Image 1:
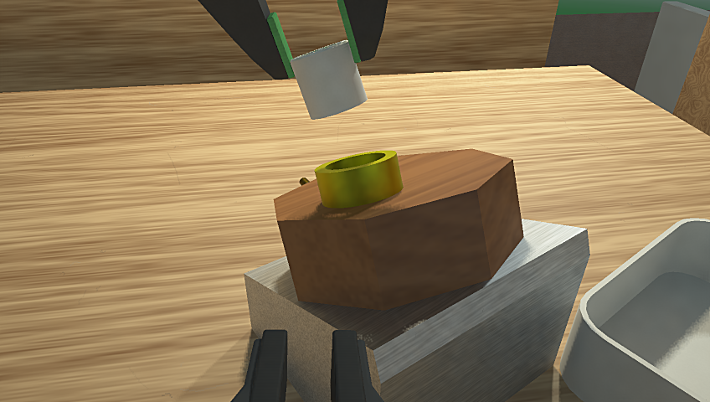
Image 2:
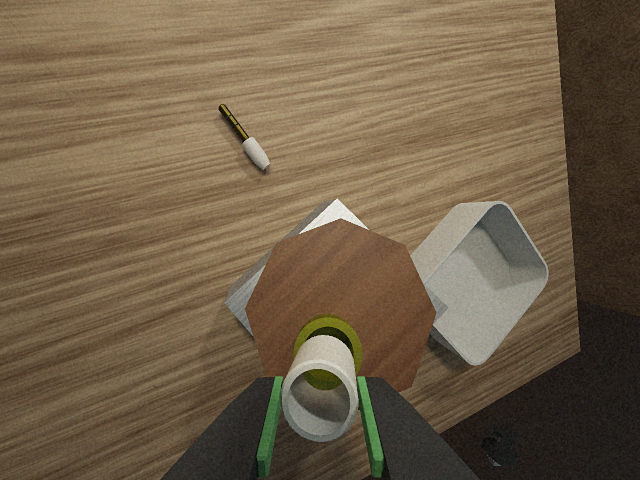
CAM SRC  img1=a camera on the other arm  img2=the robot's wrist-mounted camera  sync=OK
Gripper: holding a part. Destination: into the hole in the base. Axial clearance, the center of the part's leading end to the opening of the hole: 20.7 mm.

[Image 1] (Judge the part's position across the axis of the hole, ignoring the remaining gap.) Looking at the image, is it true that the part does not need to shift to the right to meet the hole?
No

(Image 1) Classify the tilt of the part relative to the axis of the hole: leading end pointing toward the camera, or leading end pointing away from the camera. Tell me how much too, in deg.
5° away

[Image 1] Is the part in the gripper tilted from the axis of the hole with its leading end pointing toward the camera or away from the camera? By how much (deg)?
5° away

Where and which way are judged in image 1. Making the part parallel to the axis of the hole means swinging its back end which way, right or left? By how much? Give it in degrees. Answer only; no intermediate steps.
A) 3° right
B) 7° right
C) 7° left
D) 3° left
B

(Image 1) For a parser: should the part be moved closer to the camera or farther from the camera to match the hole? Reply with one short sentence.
It should be moved closer to the camera.

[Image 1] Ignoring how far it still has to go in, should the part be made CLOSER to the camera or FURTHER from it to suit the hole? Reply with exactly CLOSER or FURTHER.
CLOSER
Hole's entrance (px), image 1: (355, 161)
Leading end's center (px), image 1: (339, 108)
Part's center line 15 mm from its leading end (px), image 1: (325, 70)
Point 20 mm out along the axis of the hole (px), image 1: (343, 109)
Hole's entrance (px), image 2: (327, 353)
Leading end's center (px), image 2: (324, 365)
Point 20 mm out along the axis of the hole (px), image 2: (329, 368)
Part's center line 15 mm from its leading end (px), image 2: (320, 387)
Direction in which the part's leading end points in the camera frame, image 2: [0.09, 0.08, 0.99]
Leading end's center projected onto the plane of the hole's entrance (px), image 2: (323, 350)
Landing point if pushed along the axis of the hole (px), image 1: (350, 161)
